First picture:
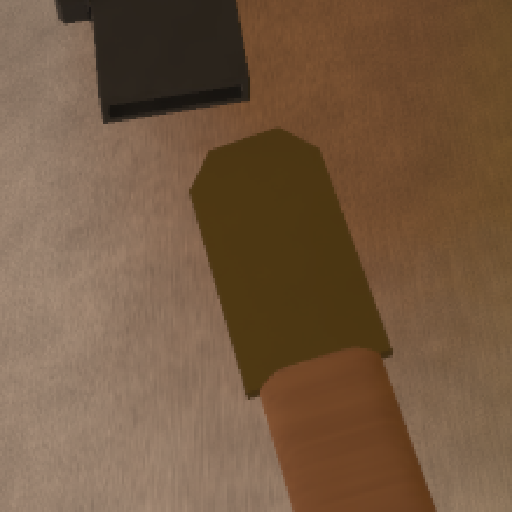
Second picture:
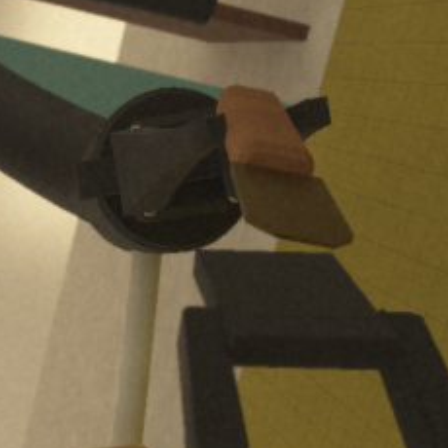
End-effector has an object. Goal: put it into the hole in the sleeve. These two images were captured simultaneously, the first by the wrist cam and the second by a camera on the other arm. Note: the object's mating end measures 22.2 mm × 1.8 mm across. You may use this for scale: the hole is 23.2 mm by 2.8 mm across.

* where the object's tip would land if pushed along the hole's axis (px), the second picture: x=318, y=260
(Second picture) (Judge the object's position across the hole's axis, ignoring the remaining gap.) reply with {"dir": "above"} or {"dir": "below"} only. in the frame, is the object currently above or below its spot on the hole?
{"dir": "above"}
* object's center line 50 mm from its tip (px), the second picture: x=275, y=173
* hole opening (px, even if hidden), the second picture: x=262, y=263
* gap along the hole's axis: 11 mm
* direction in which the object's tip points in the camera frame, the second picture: [-0.10, 0.36, -0.93]
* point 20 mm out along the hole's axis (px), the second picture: x=241, y=229
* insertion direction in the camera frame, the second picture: [0.00, 0.36, -0.93]
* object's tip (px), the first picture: x=243, y=140
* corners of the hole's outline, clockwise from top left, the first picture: x=108, y=106, x=241, y=84, x=242, y=97, x=109, y=118
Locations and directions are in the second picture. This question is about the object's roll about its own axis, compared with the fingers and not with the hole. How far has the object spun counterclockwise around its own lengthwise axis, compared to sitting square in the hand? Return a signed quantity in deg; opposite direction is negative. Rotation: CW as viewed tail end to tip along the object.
19
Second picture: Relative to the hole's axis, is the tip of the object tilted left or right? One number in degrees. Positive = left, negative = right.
6
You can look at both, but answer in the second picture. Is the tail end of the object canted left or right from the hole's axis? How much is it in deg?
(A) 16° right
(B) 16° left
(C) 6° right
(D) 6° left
C
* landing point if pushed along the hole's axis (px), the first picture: x=236, y=96
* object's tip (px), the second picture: x=304, y=241
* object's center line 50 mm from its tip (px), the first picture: x=318, y=372
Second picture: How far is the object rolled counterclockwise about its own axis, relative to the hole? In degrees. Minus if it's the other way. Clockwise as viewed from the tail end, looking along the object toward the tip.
8
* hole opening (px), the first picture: x=175, y=101
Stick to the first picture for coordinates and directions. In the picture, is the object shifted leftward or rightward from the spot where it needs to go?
It's shifted rightward.
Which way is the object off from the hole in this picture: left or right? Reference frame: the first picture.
right
